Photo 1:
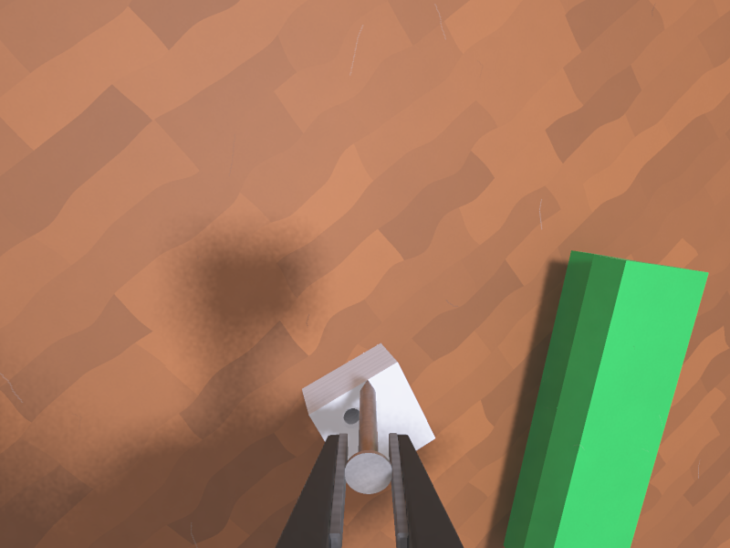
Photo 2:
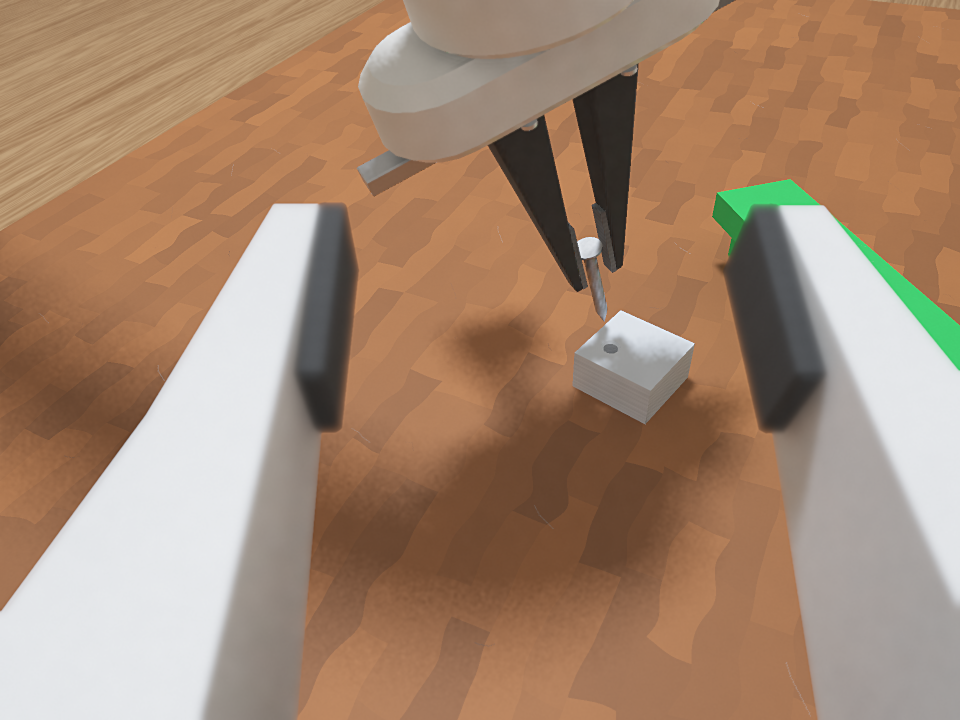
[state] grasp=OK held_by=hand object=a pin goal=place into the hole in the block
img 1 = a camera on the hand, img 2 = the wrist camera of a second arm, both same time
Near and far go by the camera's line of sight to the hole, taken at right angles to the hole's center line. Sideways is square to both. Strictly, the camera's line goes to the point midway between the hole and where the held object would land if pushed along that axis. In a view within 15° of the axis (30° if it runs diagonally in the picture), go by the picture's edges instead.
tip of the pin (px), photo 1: x=367, y=381
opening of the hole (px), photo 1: x=352, y=417
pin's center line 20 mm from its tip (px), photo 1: x=368, y=414
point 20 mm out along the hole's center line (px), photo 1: x=368, y=452
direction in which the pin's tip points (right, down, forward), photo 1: [0.00, -0.24, 0.97]
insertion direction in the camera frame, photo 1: [-0.27, -0.19, 0.94]
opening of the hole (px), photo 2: x=610, y=346
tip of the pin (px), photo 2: x=604, y=320
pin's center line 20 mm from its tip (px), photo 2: x=597, y=289
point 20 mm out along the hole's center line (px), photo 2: x=614, y=309
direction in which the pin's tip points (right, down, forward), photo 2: [0.27, 0.60, 0.75]
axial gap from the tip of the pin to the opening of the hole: 1.8 mm
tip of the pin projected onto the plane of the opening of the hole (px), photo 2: x=603, y=324
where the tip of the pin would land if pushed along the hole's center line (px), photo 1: x=366, y=378

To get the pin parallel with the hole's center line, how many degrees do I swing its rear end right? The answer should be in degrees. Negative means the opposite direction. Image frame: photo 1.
15

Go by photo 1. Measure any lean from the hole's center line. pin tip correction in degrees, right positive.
-15

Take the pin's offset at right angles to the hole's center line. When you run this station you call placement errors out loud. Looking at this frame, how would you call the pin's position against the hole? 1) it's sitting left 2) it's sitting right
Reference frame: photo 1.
2

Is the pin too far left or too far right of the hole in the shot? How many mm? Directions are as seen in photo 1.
Right, 10.4 mm

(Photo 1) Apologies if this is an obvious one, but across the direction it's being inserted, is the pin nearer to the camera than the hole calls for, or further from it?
nearer

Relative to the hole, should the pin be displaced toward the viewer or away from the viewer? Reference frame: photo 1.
Away from the viewer

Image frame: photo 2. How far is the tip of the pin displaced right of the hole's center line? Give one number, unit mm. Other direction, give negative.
-3.9

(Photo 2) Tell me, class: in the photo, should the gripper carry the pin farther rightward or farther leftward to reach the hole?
It should carry it farther rightward.

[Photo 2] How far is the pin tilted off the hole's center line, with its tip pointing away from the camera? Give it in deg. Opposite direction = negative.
11
